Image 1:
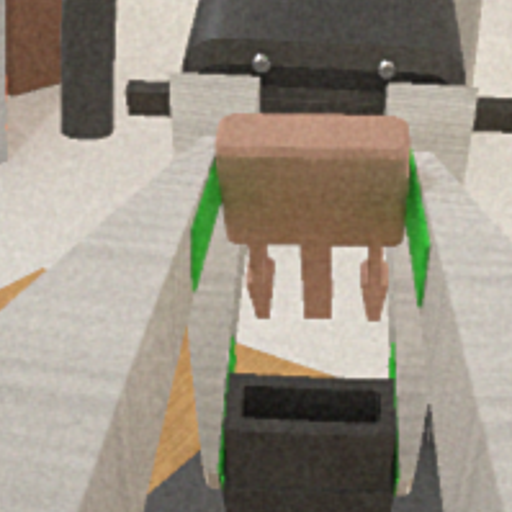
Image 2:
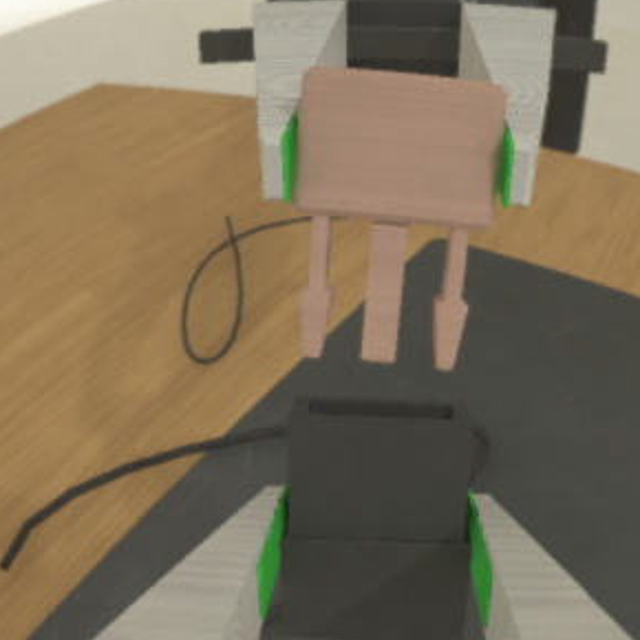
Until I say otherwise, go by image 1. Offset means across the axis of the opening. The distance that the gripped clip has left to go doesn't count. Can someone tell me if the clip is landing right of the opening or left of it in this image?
It's landing right of it.

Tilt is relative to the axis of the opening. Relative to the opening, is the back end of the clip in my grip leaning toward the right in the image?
No

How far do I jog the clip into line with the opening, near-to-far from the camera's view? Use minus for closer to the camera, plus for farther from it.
-12.7 mm
